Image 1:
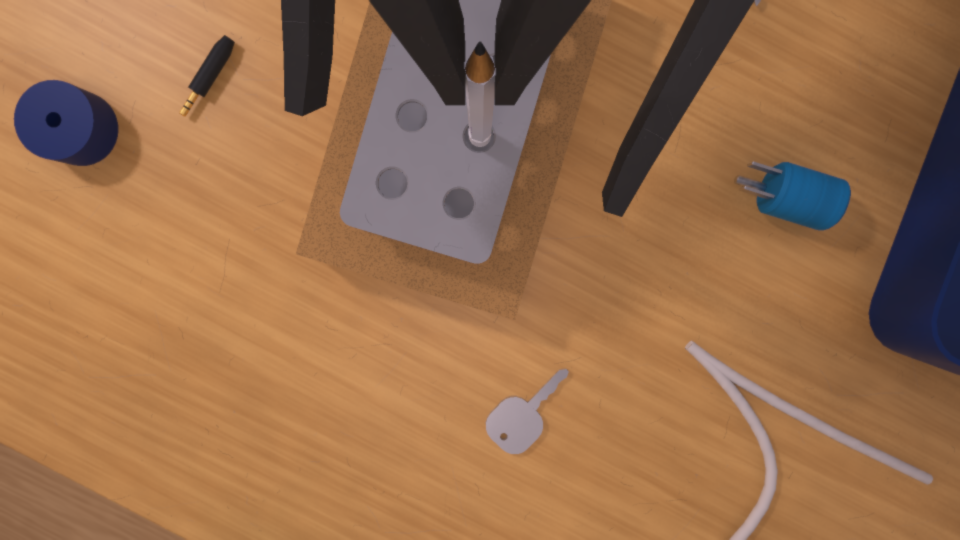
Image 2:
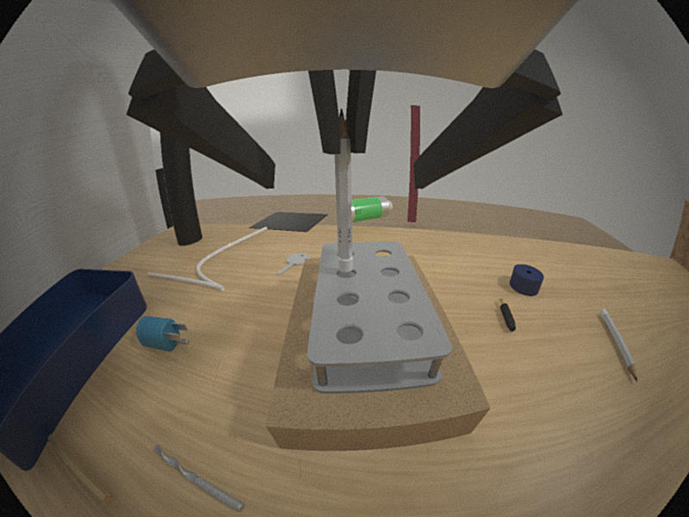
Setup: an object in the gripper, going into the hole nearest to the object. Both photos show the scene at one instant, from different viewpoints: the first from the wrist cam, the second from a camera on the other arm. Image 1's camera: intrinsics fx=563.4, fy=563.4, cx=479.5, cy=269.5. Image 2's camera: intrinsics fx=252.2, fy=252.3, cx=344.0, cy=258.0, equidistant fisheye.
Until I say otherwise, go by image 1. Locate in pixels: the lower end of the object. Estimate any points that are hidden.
(479, 136)
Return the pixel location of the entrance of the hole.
(479, 136)
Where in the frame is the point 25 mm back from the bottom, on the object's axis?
(479, 122)
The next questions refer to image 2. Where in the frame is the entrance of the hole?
(346, 272)
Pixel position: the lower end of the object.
(345, 270)
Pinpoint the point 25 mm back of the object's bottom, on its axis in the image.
(344, 236)
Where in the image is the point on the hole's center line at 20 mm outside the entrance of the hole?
(345, 246)
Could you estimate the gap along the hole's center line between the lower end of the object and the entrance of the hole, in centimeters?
0.19
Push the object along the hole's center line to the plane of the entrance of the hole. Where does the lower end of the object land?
(345, 272)
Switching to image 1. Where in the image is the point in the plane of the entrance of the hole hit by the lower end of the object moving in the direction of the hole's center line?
(479, 137)
